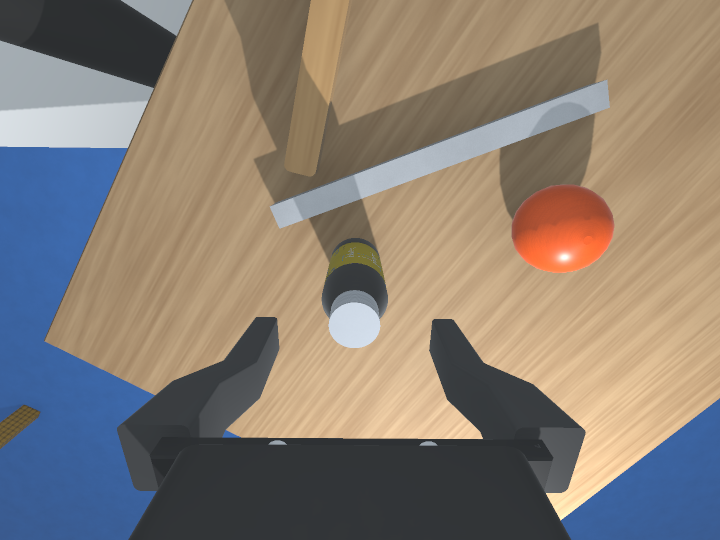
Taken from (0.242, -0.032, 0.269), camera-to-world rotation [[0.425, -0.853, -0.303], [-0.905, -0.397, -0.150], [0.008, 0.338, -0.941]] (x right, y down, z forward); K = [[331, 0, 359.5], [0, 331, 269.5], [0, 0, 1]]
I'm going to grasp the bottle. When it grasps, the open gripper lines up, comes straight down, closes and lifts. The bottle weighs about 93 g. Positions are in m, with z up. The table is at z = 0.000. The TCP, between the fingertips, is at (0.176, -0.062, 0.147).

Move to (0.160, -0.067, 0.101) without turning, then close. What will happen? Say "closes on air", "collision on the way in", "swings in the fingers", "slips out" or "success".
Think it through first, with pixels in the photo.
Open fingertips: (295, 318) and (408, 319)
Their height above the table: 0.101 m
Way in: clear.
The fingers overlap it by 0.009 m from their tips.
Width at the pads: 0.027 m
Once gripped, the pads press on it head-on.
Weight: about 93 g
Center of mass: (355, 283), 0.001 m horizontally from the middle of where it's gripped
The pads can hold that.
Answer: success

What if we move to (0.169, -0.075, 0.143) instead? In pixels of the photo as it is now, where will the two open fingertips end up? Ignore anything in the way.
(303, 353) and (447, 354)

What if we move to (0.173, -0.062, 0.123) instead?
(287, 313) and (417, 315)
